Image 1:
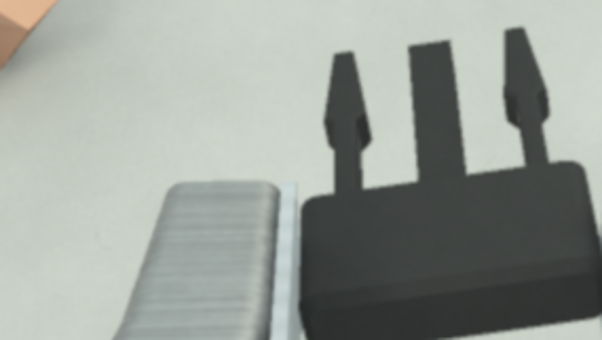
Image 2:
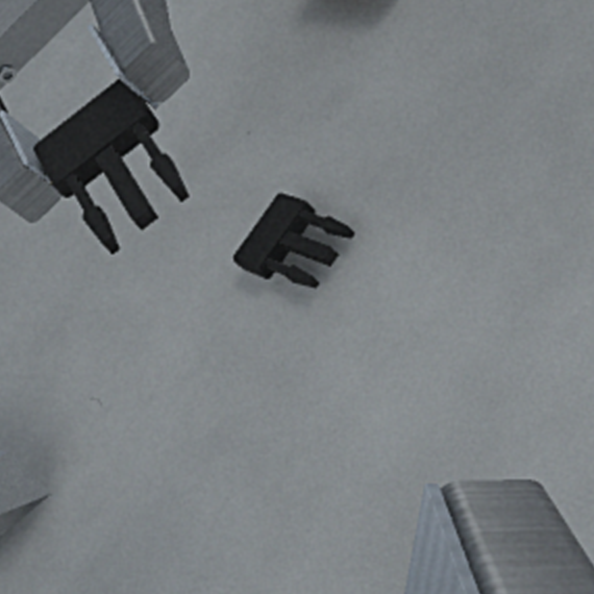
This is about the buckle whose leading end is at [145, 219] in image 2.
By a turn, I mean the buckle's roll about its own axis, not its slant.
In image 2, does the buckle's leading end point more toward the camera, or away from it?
toward
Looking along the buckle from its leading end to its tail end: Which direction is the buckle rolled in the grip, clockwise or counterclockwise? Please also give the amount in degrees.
clockwise, 8°
